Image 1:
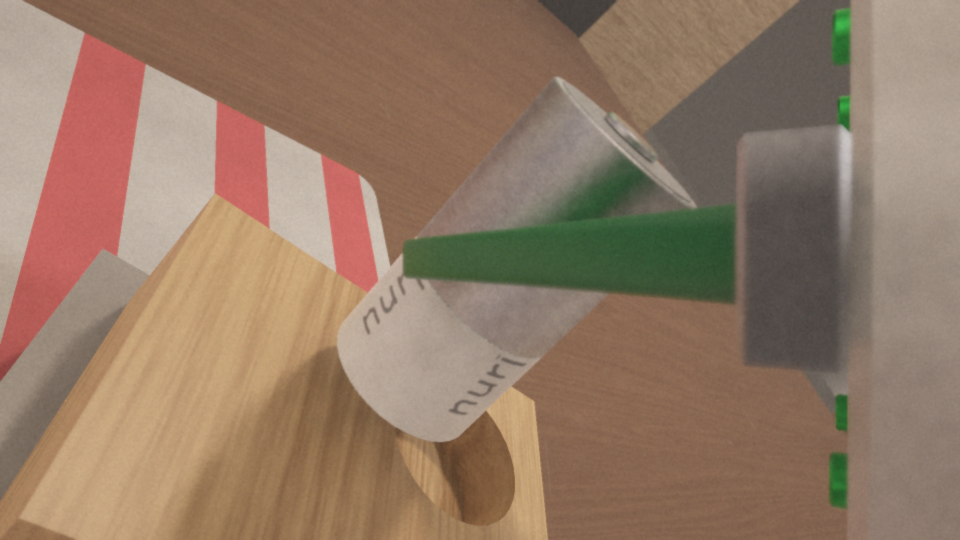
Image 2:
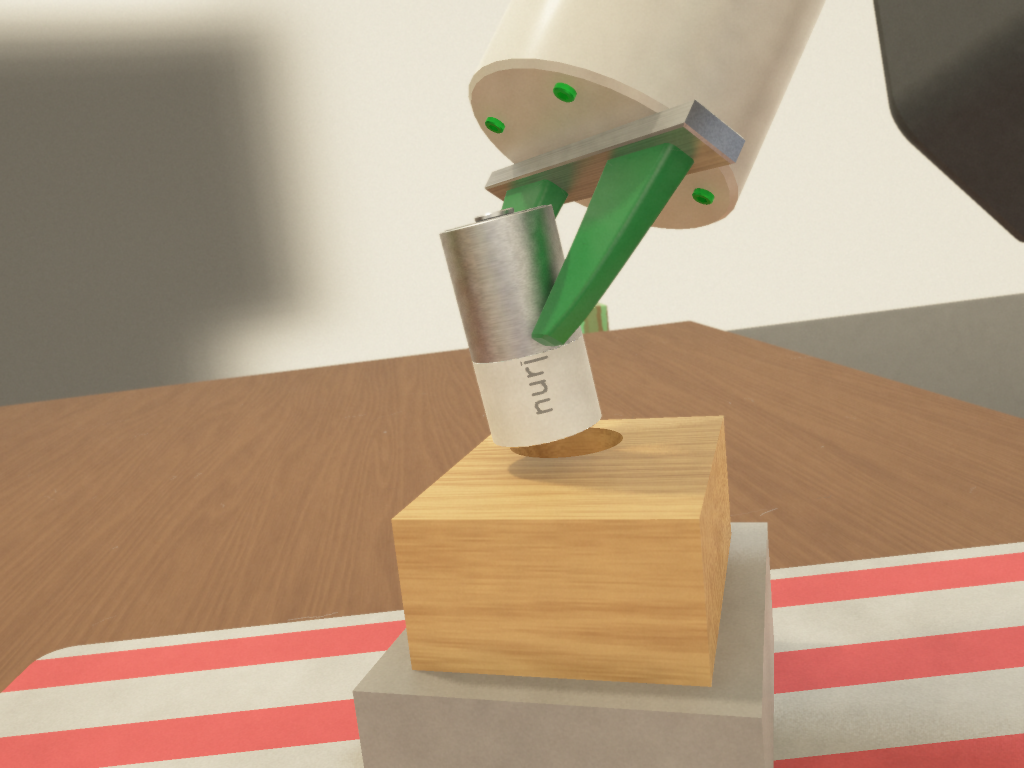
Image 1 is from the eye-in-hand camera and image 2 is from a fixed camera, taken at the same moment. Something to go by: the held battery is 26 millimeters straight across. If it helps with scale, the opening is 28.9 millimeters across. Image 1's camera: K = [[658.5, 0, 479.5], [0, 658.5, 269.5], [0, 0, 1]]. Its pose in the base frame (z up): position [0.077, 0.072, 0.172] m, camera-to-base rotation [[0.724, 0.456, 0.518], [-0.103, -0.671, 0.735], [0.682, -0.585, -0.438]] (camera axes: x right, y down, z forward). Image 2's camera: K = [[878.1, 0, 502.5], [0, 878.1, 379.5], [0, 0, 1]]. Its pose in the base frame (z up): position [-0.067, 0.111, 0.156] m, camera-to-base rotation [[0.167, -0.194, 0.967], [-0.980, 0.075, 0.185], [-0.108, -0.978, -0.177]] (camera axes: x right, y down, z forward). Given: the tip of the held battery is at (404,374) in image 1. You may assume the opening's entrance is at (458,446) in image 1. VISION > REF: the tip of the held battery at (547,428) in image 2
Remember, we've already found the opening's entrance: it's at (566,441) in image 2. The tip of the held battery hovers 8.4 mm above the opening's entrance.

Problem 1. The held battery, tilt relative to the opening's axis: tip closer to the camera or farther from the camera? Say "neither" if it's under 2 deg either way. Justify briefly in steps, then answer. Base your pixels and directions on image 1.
If it were straight, the held battery would be seen about 53° from end-on
It's seen about 58° from end-on
Its tail end leans 58 - 53 = 5° farther from the camera, so its tip points closer to the camera
=> Closer
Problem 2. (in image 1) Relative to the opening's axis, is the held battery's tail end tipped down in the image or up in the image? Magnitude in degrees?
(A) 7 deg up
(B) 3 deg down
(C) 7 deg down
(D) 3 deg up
A
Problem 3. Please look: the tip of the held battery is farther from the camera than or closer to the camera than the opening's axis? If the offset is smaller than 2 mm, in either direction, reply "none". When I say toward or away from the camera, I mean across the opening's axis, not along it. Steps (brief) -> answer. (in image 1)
Image 1: tip at (404,374), opening at (458,446)
Image 2: tip at (547,428), opening at (566,441)
Let g be the gap along the axis, d the offset away from image 1's camera, and s the offset downward in image 1
s ≈ -15.0 mm
In image 1 it looks -0.9 mm out along the axis: 0.8 g + 0.59 d + 0.05 s = -0.9
In image 2 it looks -4.1 mm across the axis (right is positive): -0.64 d + 0.77 s = -4.1
Solving: g = 8.4 mm, d = -11.6 mm
=> Closer
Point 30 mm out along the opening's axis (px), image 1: (583,358)
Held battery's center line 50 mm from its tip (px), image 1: (627,140)
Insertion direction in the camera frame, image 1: [-0.68, 0.59, 0.44]
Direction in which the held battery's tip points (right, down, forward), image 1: [-0.64, 0.68, 0.35]
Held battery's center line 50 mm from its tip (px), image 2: (494,217)
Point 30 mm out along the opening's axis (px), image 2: (554,325)
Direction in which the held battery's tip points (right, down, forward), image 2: [0.24, 0.95, 0.18]
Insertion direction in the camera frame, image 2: [0.11, 0.98, 0.18]
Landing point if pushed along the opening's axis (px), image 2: (550,463)
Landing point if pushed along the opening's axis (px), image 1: (372,400)
